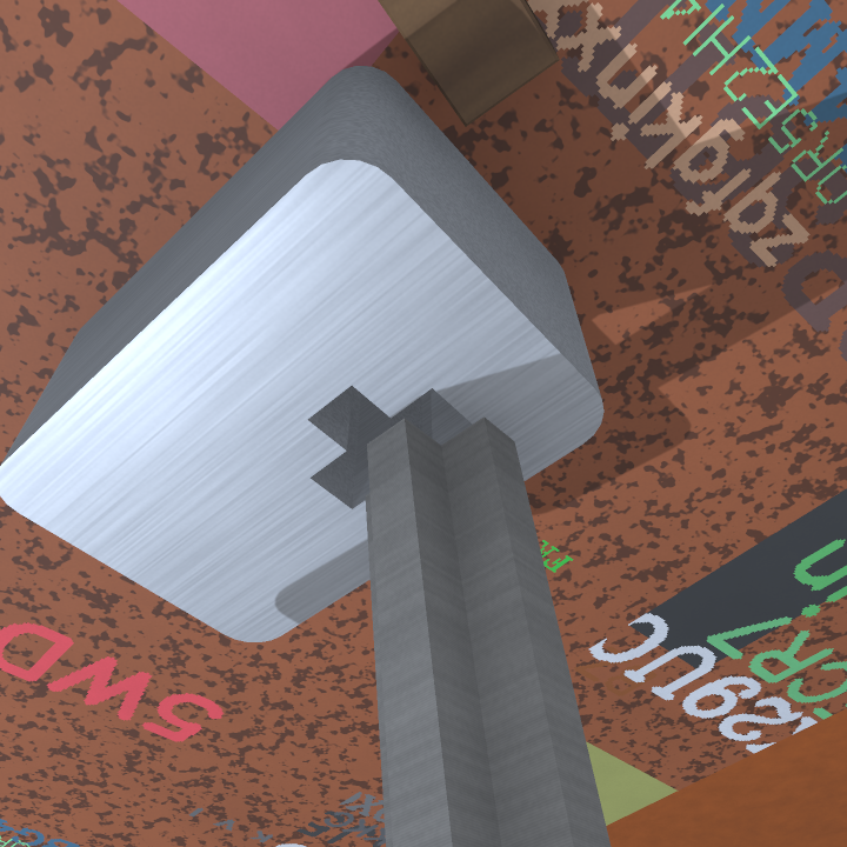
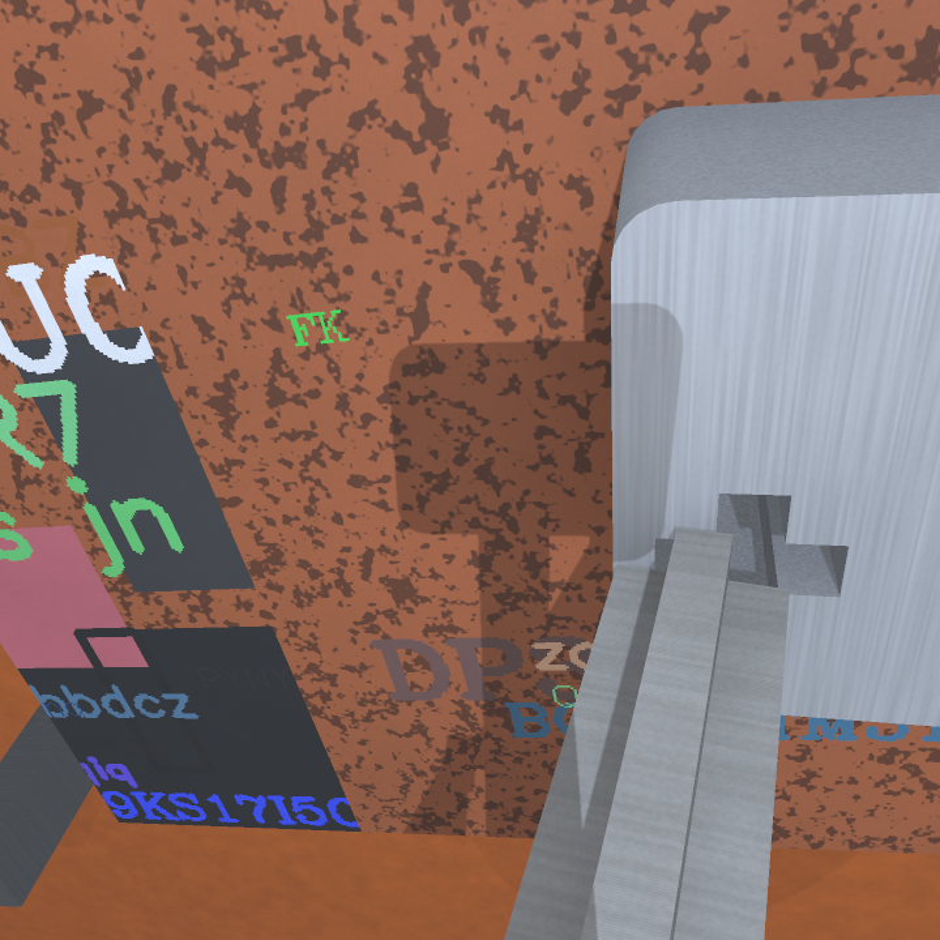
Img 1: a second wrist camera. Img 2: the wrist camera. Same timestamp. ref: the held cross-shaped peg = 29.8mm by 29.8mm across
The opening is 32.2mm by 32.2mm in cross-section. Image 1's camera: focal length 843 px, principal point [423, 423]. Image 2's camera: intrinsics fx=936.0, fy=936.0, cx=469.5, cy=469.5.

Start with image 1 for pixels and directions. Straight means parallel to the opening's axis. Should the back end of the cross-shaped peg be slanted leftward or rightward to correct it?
It should be slanted leftward.

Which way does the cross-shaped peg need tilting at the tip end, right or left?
Right

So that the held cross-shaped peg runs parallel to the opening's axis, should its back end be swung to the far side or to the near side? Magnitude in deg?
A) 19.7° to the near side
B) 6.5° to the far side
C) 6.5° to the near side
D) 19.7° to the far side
C

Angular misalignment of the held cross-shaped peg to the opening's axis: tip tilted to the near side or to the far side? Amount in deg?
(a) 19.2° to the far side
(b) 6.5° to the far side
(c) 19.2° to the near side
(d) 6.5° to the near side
d

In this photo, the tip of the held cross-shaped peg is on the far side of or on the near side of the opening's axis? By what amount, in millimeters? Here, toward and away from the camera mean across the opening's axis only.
Far side, 2.4 mm
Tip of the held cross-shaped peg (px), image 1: [438, 469]
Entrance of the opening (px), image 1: [389, 452]
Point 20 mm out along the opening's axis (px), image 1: [387, 526]
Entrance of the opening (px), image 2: [747, 567]
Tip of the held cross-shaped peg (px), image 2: [699, 596]
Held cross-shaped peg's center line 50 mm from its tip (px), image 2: [655, 835]
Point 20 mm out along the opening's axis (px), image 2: [755, 650]
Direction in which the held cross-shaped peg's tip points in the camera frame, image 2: [0.31, -0.56, 0.77]
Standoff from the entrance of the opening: 2.3 mm
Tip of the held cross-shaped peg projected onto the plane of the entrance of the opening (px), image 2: [699, 587]
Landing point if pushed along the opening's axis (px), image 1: [438, 461]
